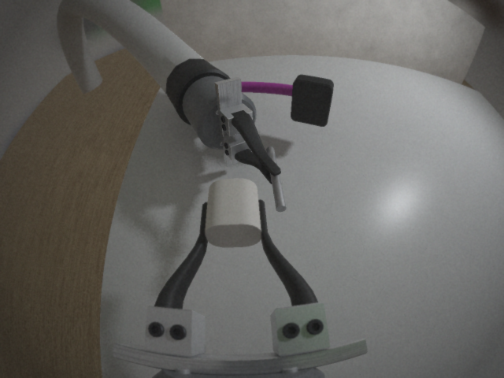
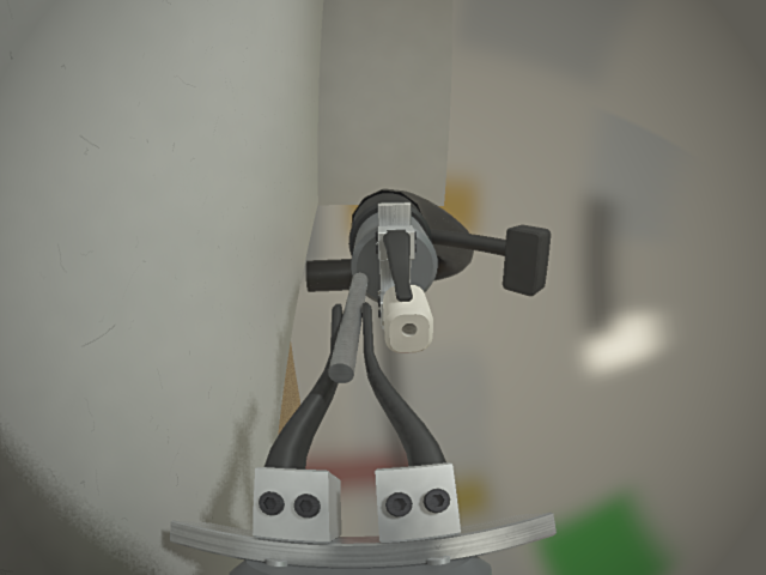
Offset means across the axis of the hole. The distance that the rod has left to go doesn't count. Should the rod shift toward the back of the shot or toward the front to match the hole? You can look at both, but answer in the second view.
Toward the back
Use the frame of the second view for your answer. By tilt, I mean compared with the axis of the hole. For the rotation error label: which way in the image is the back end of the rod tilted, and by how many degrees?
Left, 2.3°
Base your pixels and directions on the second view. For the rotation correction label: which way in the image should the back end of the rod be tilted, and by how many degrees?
Right, 2.3°
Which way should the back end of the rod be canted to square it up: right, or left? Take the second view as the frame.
It should be canted right.
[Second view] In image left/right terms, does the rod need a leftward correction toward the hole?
No
